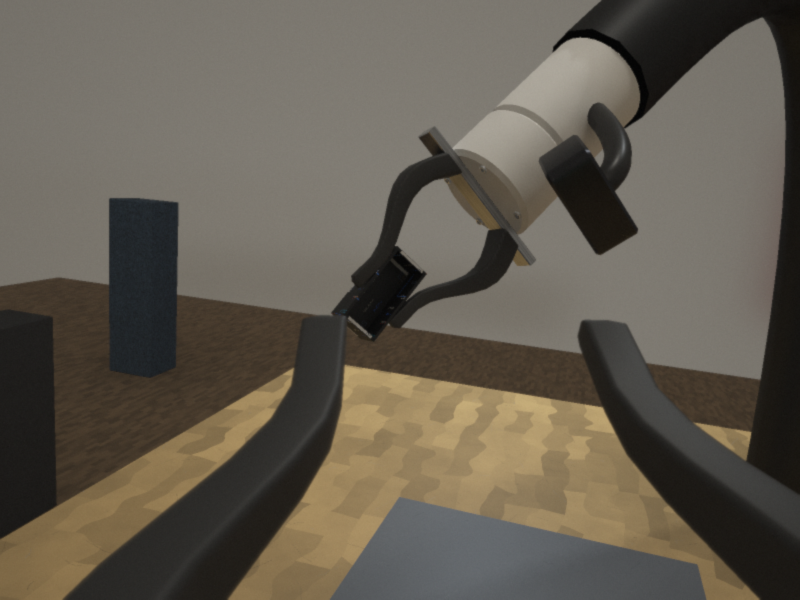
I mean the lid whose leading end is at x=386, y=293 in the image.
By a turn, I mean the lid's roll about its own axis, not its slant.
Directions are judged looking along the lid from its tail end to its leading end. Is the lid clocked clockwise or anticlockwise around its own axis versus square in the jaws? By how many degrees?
Clockwise, 7°

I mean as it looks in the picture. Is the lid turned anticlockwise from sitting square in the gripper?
Yes

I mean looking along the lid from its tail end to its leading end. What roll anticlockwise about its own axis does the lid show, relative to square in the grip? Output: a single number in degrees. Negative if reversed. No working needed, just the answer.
-7

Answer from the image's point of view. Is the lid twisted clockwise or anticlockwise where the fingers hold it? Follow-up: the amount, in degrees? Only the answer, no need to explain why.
Anticlockwise, 7°
